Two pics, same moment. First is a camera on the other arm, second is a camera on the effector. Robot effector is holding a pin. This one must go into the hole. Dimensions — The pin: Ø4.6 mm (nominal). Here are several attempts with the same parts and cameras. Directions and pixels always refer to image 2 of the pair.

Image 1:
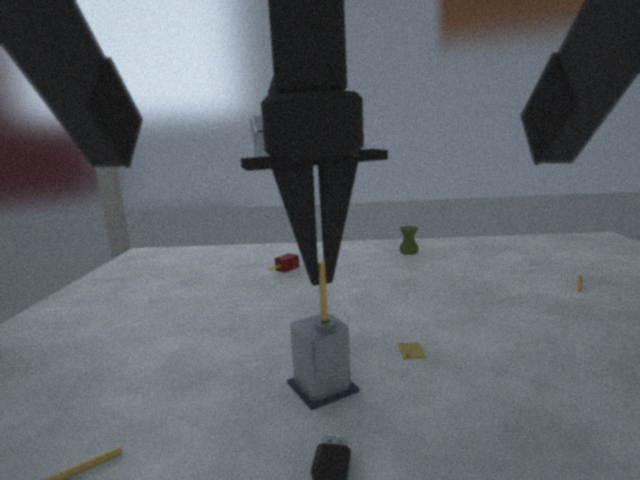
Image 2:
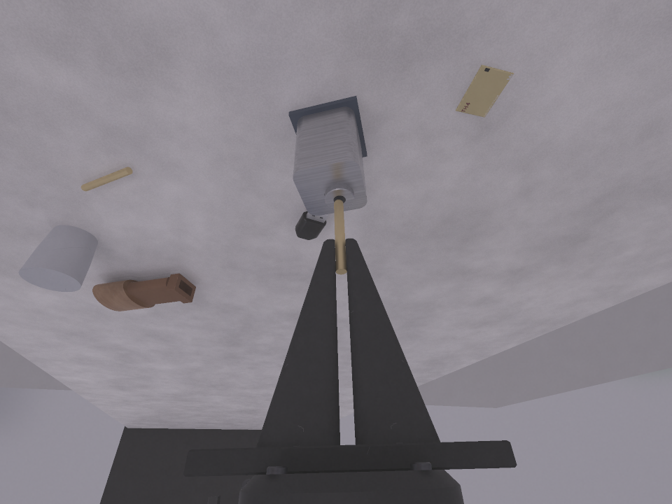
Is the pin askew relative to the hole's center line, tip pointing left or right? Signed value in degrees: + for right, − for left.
0
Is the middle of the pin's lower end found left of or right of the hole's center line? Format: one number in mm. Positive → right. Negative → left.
-1
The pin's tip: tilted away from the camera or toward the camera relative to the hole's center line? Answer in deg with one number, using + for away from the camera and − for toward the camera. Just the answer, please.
0
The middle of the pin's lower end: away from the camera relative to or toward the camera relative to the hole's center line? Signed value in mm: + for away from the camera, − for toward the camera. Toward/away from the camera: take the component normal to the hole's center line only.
0
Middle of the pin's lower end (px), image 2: (338, 200)
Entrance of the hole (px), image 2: (339, 200)
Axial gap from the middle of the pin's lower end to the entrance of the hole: 0 mm

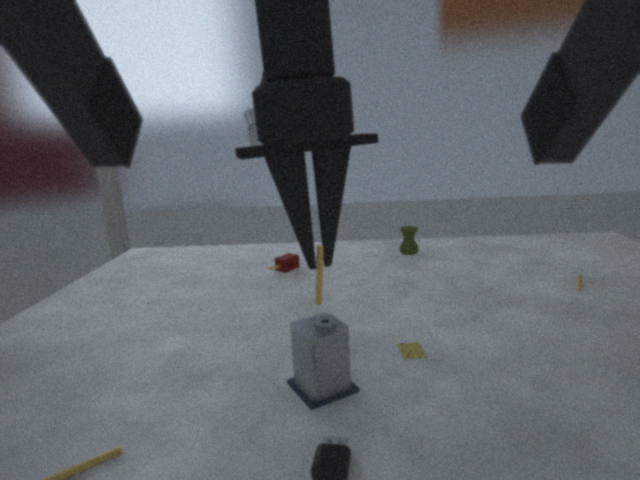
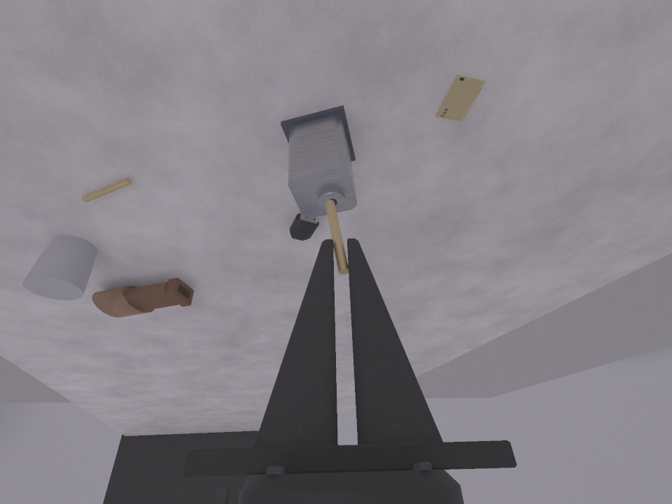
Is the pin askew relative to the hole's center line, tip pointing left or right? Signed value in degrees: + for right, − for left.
-5
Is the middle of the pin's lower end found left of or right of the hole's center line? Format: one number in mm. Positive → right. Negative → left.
-1
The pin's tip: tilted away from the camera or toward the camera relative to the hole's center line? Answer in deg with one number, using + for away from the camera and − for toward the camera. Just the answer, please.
-1
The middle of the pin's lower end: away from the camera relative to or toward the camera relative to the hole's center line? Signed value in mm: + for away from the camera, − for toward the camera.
-10
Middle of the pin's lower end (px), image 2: (329, 200)
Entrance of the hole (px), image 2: (331, 202)
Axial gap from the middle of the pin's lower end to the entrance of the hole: 8 mm

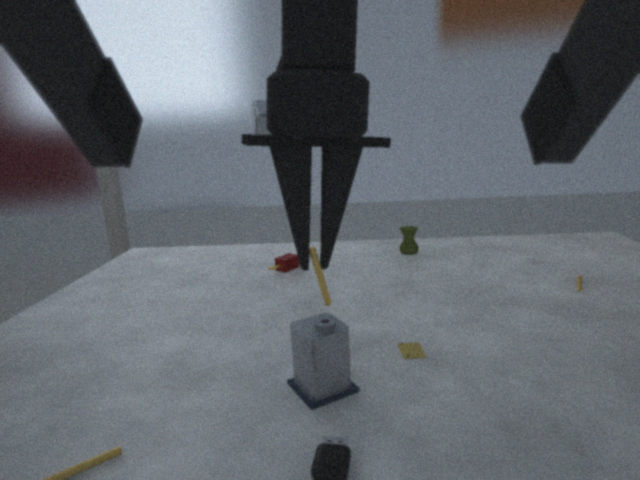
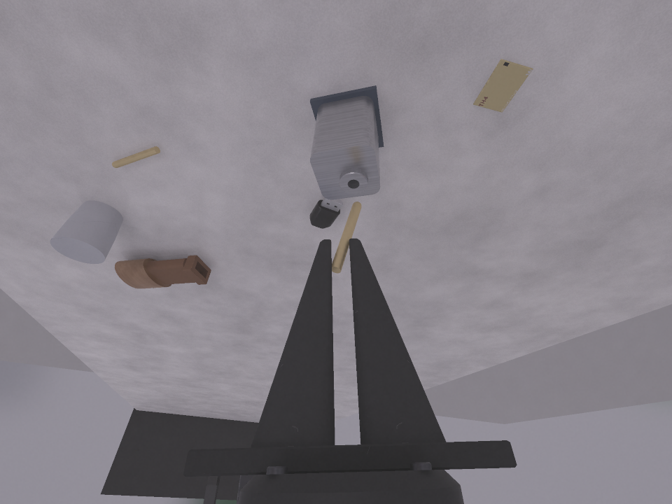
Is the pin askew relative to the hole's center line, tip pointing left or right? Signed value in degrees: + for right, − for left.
+13
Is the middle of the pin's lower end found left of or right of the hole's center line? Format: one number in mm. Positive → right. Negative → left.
+2
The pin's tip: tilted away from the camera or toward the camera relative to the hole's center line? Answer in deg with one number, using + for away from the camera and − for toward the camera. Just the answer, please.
+2
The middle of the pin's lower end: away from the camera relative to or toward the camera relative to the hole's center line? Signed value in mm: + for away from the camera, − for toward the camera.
+2
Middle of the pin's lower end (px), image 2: (358, 203)
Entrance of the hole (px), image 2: (353, 184)
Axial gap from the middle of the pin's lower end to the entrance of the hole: 11 mm

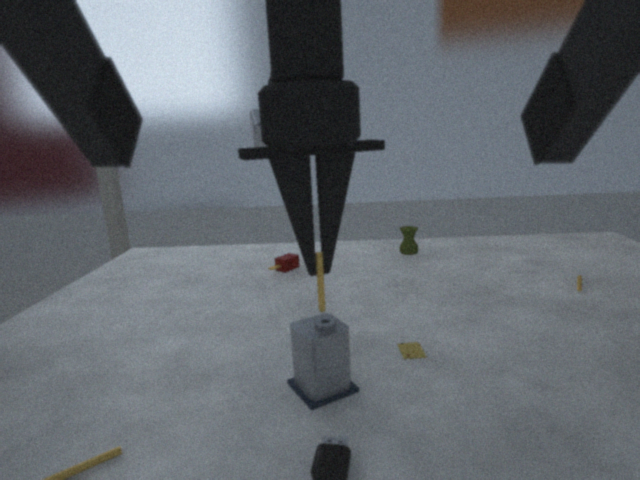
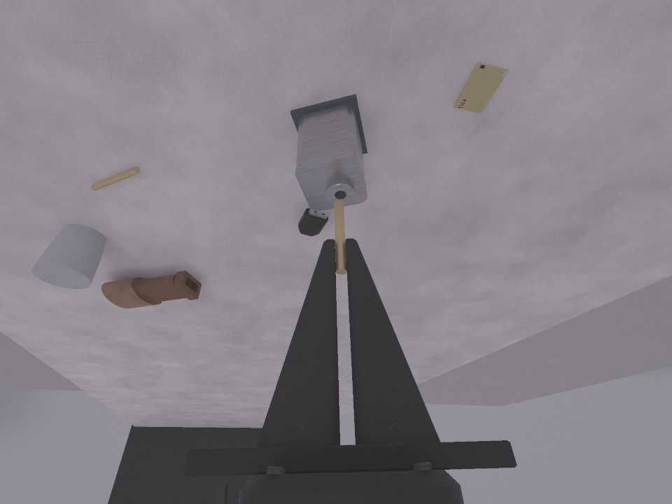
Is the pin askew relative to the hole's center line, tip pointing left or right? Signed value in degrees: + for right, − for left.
0
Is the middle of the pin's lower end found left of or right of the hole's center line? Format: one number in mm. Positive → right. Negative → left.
-1
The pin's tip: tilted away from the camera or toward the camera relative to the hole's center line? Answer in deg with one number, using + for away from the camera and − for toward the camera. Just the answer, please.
0
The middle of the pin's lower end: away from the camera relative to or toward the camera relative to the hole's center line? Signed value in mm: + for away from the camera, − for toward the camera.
-2
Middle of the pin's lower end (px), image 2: (338, 200)
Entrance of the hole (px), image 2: (340, 195)
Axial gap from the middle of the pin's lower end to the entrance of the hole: 6 mm

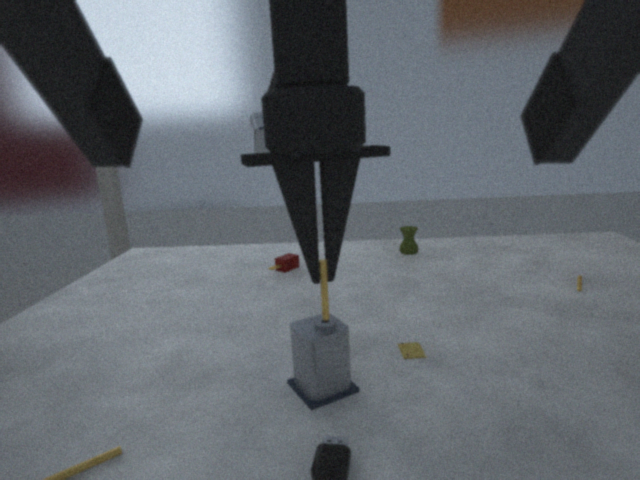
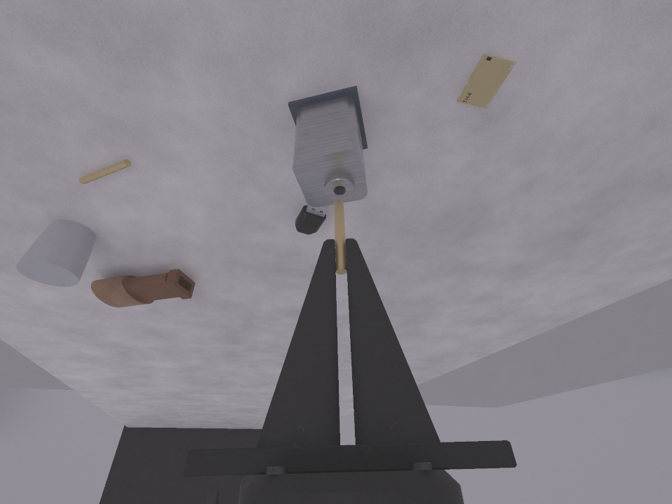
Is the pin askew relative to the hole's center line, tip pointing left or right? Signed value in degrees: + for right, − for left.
0
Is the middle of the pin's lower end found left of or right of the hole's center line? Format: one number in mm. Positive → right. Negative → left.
-1
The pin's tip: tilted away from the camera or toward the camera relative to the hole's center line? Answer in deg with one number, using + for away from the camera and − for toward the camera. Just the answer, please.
0
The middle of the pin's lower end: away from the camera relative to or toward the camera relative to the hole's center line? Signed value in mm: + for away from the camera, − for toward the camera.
+4
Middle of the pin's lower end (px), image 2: (338, 200)
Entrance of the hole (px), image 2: (339, 190)
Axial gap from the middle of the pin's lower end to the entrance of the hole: 3 mm
